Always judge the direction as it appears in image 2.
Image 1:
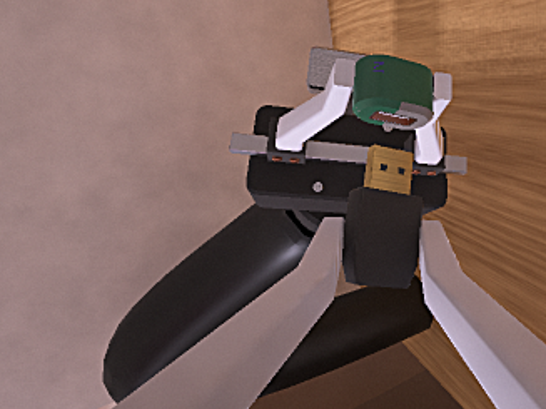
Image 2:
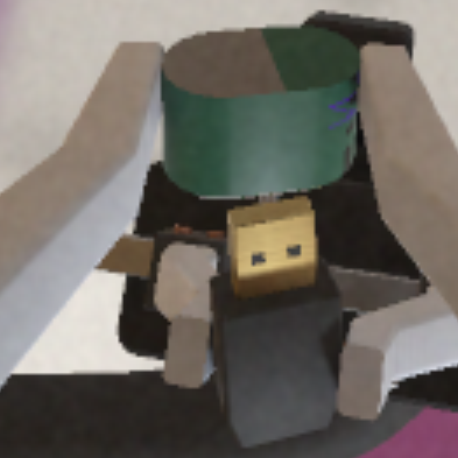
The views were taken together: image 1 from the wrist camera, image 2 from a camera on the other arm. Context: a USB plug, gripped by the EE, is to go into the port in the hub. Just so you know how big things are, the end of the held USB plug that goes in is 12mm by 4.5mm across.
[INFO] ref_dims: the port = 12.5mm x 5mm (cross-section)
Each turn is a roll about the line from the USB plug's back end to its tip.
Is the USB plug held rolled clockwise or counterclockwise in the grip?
Counterclockwise
